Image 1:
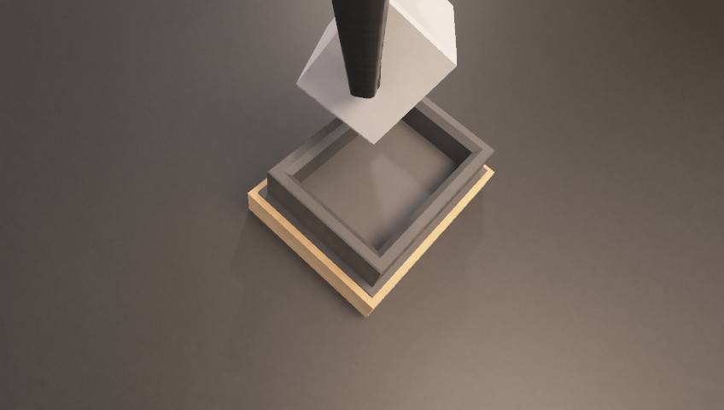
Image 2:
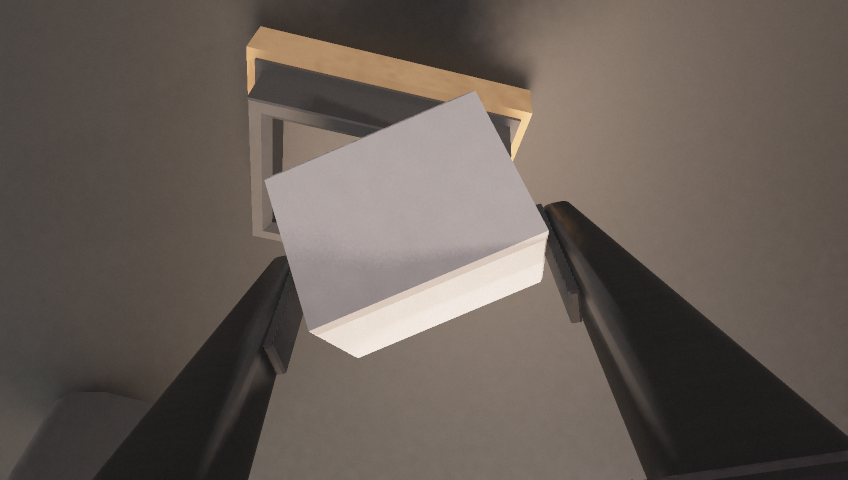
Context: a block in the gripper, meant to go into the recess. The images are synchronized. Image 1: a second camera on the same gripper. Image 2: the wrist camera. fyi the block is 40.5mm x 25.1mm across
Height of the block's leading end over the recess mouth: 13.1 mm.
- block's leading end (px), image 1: (346, 82)
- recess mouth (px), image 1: (388, 159)
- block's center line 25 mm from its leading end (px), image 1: (405, 16)
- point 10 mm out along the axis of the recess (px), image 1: (396, 140)
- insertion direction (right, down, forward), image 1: [-0.17, 0.46, 0.87]
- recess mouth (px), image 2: (368, 200)
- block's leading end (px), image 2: (384, 165)
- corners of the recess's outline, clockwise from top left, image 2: (270, 123), (482, 170), (448, 264), (270, 227)
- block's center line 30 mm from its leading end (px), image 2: (439, 300)
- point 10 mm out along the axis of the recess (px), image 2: (361, 229)
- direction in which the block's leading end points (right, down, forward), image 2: [-0.35, -0.85, 0.39]
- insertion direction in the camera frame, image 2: [0.09, -0.71, 0.70]
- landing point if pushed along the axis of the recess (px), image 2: (392, 129)
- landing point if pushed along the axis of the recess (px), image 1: (340, 111)
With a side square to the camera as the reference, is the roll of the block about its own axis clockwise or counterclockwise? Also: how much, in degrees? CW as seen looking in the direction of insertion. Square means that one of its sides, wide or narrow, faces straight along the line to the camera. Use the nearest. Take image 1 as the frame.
counterclockwise, 10 degrees
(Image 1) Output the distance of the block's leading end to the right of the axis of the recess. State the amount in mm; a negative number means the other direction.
-18
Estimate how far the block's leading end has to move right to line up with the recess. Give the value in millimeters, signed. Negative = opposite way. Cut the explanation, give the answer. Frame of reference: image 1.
18
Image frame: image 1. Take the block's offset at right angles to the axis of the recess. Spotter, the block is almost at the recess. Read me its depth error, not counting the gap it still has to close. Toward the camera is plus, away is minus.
-12 mm
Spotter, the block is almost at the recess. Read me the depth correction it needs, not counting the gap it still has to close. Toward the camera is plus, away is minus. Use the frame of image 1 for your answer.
+12 mm
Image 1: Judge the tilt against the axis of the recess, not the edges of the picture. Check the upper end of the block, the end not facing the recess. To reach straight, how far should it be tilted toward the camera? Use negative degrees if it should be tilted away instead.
21°
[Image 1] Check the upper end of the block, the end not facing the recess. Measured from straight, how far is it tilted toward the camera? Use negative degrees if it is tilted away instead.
-21°
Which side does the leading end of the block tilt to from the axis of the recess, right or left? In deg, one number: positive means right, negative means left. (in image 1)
-25
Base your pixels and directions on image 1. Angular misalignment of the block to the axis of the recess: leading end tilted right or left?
left
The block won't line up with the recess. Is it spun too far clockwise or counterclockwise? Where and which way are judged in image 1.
It's spun 25° too far counterclockwise.
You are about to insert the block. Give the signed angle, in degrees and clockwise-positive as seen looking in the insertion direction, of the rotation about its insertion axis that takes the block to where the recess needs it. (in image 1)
+25°
